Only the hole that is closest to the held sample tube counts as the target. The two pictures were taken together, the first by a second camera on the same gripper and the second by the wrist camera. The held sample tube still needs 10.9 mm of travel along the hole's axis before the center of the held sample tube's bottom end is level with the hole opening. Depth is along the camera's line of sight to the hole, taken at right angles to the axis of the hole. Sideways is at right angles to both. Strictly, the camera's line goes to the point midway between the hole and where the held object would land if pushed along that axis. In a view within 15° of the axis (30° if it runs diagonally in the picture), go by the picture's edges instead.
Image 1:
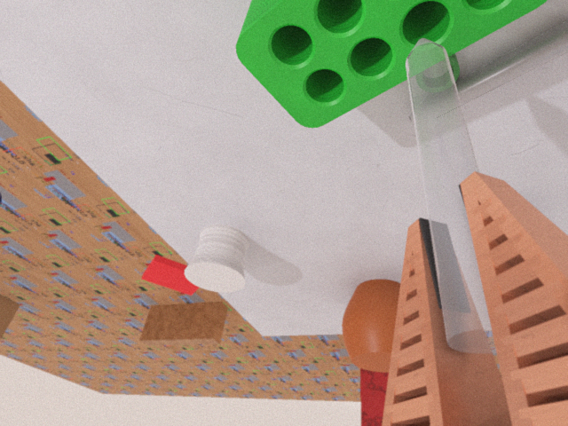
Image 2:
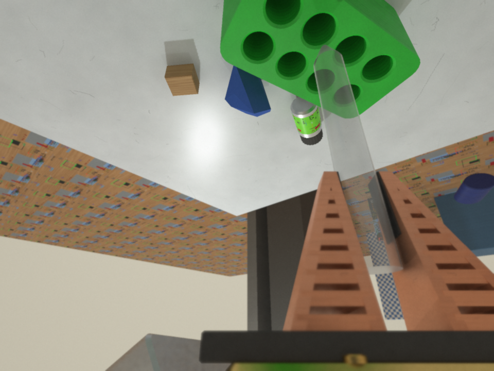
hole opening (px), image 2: [319, 31]
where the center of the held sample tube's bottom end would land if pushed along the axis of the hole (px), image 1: [419, 27]
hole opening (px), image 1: [426, 26]
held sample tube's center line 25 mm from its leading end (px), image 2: [332, 81]
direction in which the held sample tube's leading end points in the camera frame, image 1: [0.09, -0.80, 0.60]
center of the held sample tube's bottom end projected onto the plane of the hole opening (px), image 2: [321, 35]
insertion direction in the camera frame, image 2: [0.00, -0.88, 0.48]
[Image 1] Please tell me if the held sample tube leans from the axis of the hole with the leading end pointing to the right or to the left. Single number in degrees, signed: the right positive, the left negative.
0
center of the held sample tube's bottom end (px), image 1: [422, 42]
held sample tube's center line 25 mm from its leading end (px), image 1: [430, 83]
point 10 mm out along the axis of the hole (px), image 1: [429, 39]
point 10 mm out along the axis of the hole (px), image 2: [322, 43]
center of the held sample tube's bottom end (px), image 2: [324, 48]
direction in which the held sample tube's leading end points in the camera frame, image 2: [0.00, -0.87, 0.49]
